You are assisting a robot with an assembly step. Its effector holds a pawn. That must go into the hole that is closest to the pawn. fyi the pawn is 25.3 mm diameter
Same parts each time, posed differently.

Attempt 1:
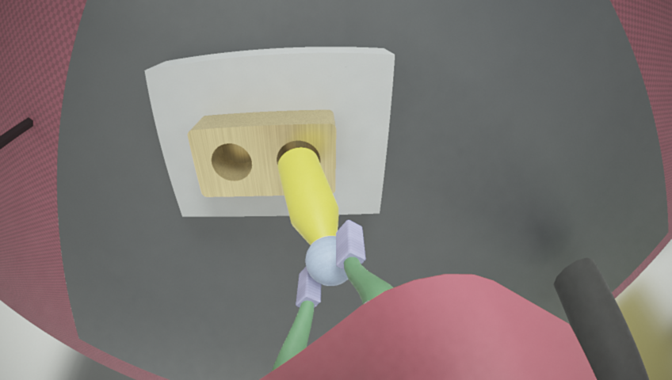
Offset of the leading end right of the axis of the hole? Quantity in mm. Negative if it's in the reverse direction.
0.0
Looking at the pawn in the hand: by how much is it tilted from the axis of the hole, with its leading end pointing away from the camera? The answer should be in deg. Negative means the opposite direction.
-8
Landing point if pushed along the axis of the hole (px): (298, 161)
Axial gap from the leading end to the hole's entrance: 3.7 mm

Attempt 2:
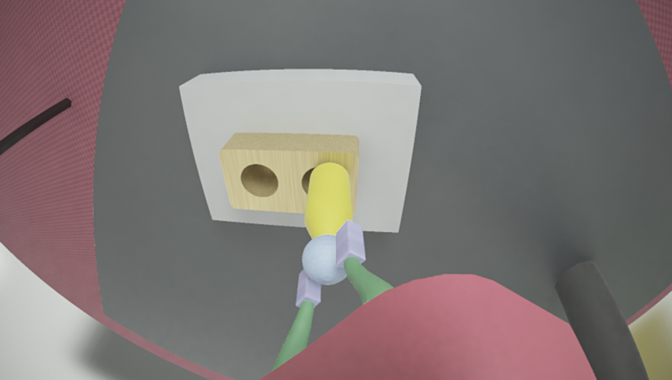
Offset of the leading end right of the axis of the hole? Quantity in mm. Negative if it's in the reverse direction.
4.5
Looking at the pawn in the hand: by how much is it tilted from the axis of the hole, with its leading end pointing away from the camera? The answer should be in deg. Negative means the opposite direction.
5
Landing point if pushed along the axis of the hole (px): (330, 178)
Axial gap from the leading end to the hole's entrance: 1.9 mm

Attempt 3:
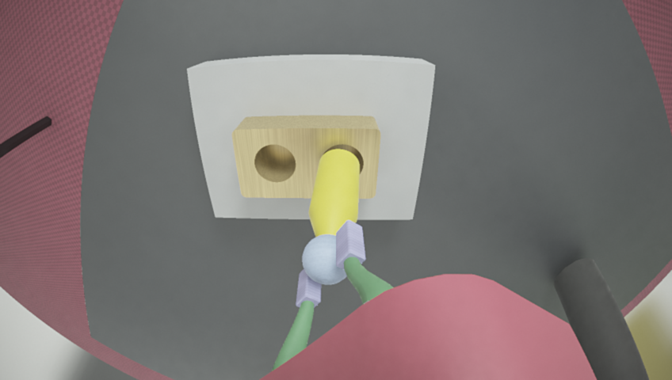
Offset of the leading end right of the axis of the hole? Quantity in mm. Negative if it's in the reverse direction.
-1.9
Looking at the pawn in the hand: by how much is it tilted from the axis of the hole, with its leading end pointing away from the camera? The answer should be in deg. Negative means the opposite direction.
-8
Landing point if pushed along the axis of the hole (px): (339, 163)
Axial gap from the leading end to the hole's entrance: 3.9 mm

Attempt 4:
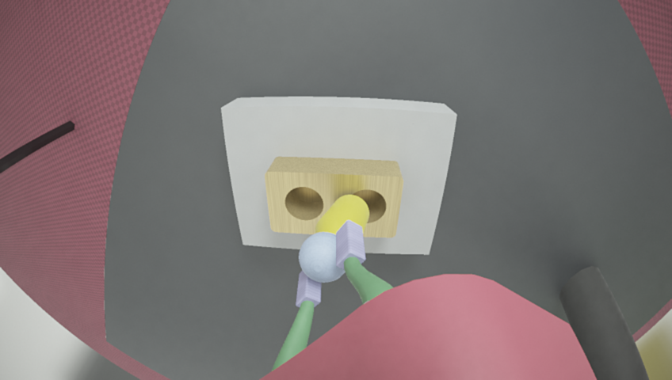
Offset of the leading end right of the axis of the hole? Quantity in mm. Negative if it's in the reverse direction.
-10.9
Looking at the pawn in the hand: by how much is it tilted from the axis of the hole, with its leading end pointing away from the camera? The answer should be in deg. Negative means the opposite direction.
17
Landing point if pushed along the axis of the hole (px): (350, 207)
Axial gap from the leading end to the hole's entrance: 6.6 mm

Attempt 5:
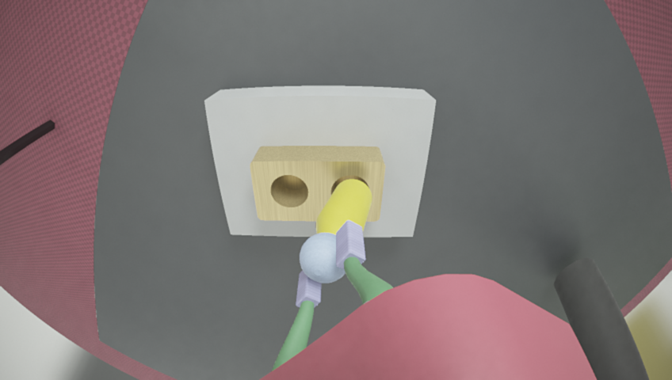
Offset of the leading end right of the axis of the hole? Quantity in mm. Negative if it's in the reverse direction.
1.7
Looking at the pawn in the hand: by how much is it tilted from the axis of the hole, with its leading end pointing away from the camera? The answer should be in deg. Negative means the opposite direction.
11
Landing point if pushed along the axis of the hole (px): (352, 185)
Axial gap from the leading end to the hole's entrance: 14.4 mm

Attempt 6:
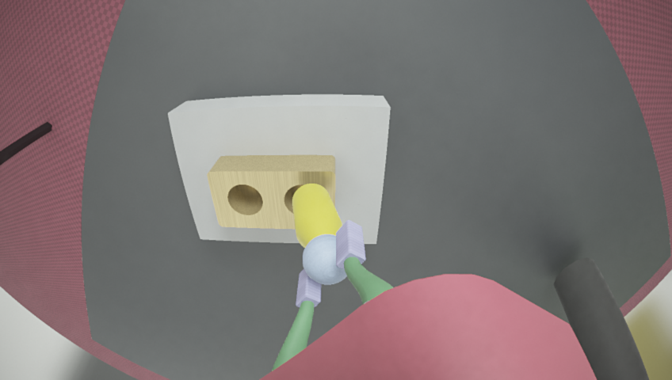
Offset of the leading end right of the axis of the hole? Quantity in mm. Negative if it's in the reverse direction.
5.8
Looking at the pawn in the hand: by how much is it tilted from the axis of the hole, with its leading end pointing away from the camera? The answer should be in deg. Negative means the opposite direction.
14
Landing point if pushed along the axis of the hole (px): (312, 190)
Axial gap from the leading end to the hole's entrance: 13.2 mm

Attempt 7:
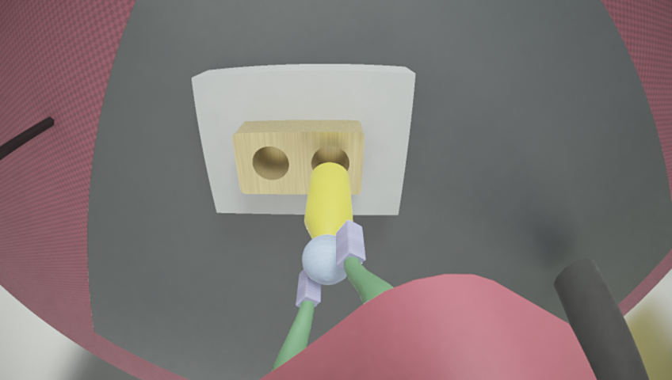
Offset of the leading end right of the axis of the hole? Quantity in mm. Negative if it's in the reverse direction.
0.0
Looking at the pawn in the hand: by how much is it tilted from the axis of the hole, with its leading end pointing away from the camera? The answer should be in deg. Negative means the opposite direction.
0
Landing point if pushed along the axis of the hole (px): (330, 163)
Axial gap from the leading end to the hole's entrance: 23.3 mm

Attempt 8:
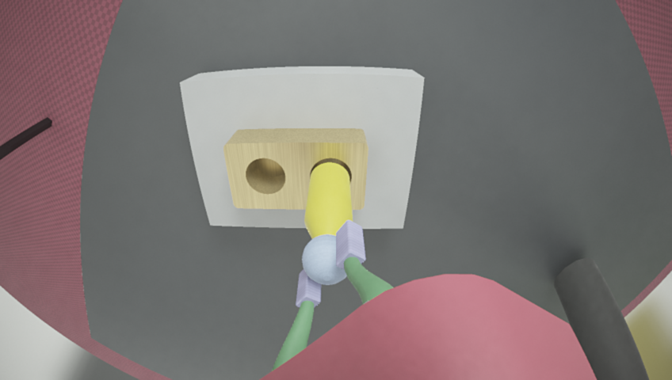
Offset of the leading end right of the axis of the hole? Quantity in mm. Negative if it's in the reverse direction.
-0.5
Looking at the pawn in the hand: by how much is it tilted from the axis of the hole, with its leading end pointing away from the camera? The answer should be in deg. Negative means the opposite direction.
0
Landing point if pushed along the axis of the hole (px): (329, 178)
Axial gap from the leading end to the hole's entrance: 2.5 mm
